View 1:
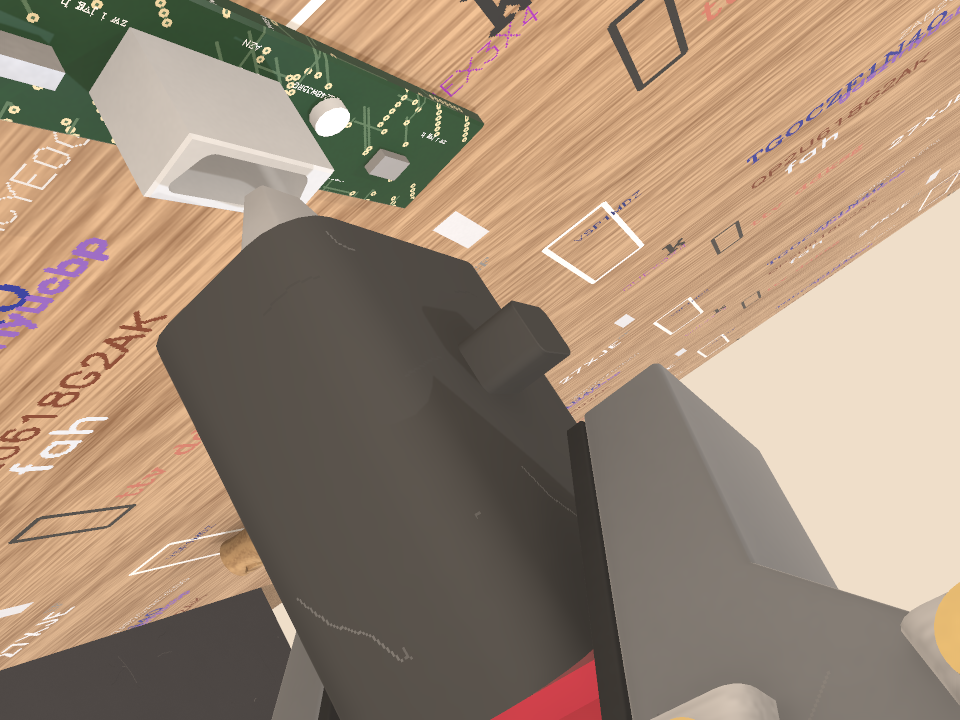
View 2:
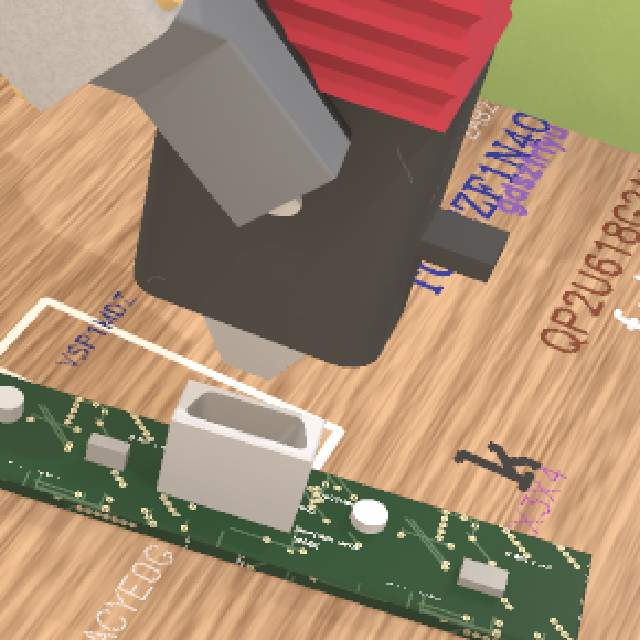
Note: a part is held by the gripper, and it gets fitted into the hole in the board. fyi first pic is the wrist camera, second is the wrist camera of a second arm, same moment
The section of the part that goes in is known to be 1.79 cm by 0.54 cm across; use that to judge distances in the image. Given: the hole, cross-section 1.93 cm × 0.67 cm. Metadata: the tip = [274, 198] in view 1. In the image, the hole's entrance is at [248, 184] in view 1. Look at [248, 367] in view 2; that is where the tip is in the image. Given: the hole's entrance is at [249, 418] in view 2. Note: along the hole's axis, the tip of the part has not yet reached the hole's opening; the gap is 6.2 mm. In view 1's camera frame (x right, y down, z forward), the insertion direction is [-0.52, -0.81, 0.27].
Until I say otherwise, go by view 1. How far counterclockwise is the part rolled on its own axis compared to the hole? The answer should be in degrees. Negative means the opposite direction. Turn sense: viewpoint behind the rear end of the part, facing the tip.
-6.6

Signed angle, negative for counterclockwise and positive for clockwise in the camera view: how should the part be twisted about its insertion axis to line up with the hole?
-6.6°

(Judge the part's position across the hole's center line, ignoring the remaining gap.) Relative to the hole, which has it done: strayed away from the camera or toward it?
toward

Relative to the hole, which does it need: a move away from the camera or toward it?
away
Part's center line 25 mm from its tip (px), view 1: [380, 379]
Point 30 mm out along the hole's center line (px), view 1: [366, 389]
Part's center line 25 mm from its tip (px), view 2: [282, 233]
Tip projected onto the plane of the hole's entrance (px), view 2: [241, 397]
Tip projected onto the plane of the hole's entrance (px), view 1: [250, 157]
